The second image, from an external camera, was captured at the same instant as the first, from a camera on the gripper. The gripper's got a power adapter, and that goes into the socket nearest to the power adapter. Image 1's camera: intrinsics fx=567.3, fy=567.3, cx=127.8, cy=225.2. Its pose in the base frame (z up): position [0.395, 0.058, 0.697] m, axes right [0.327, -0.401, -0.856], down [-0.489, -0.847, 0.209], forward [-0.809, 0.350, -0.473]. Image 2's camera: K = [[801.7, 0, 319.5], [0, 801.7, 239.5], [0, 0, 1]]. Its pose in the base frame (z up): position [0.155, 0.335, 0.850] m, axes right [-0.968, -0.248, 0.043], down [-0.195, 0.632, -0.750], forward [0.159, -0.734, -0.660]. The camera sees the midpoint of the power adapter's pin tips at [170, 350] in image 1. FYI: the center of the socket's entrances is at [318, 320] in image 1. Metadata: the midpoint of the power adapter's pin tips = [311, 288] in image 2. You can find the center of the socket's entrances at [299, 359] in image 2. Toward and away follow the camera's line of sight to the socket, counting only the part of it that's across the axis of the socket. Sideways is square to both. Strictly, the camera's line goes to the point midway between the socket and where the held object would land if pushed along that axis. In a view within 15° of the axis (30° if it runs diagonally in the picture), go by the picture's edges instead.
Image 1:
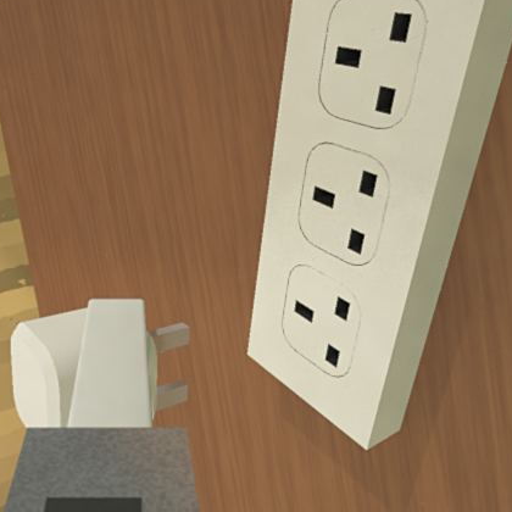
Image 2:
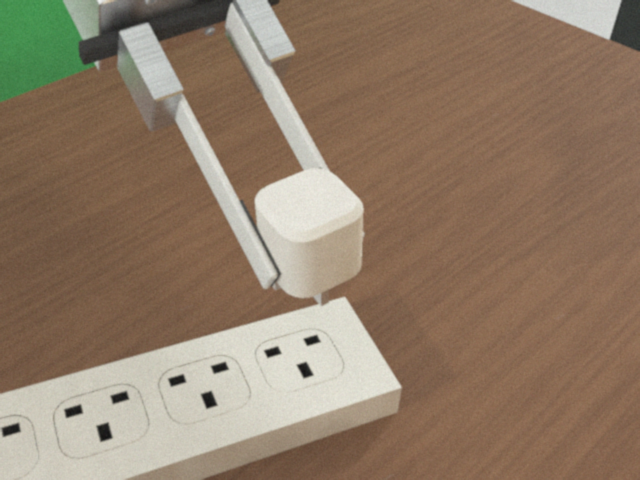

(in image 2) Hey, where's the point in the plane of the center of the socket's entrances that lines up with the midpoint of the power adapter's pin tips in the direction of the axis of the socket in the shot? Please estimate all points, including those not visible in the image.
[306, 378]
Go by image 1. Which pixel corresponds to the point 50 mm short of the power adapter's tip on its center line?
[41, 387]
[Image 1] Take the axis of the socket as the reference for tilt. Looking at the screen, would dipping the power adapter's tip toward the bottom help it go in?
No
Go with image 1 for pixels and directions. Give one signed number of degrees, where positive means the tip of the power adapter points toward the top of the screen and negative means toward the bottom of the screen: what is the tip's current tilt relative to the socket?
-4
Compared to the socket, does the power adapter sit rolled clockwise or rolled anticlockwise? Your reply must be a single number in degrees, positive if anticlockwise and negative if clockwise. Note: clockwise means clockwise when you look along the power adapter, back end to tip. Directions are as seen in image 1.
9
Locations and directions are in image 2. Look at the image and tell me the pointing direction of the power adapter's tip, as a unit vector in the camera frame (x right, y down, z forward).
[0.01, 0.71, 0.70]
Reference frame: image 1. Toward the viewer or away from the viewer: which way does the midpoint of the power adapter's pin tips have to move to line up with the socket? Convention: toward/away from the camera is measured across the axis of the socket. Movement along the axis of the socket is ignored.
Toward
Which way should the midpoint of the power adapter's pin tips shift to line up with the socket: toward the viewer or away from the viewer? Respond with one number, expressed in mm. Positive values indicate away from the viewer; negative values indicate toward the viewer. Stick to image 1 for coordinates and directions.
-8.0
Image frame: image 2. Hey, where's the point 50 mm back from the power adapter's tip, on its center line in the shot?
[308, 206]
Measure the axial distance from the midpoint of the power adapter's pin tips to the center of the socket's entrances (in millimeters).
62.9 mm
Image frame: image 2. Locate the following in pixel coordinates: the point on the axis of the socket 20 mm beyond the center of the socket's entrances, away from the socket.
[300, 333]
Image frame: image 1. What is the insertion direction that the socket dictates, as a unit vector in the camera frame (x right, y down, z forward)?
[0.86, -0.21, 0.47]
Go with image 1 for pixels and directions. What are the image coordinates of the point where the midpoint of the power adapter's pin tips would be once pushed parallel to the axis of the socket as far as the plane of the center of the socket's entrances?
[294, 302]
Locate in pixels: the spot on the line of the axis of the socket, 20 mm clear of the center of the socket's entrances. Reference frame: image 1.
[281, 335]
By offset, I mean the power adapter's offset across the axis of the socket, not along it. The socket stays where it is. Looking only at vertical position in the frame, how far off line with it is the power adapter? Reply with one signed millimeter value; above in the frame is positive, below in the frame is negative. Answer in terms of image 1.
+9.8 mm
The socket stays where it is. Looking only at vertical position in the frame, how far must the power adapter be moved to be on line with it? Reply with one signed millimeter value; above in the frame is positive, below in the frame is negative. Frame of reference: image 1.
-9.8 mm
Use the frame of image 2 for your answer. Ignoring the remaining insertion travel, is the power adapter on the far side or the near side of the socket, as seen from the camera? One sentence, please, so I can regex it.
It is on the near side.
